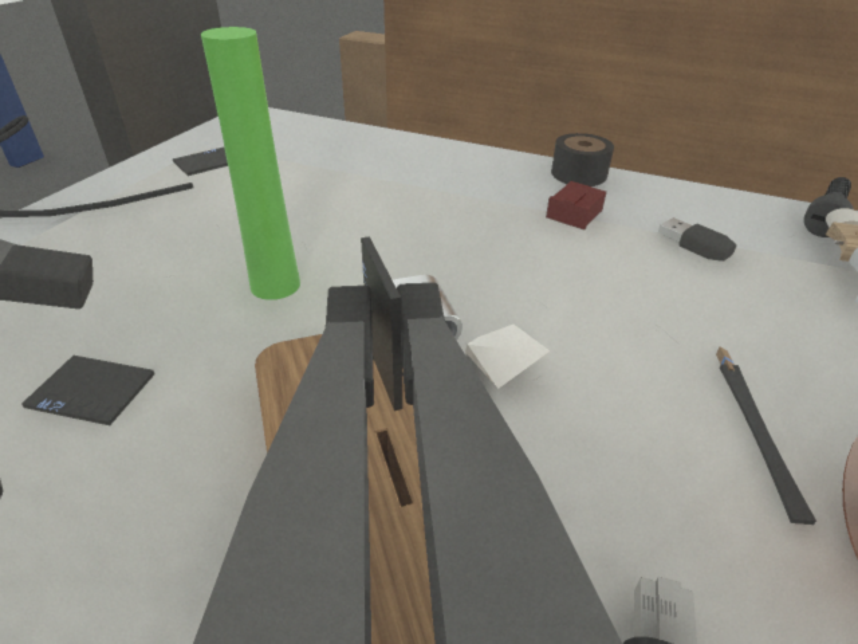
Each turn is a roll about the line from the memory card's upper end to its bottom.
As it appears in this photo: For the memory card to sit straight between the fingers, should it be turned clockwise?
yes
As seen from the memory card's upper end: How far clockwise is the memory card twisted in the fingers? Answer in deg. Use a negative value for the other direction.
-14
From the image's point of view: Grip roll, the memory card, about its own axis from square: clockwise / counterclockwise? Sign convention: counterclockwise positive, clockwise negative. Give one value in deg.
14
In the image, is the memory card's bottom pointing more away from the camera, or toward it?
away
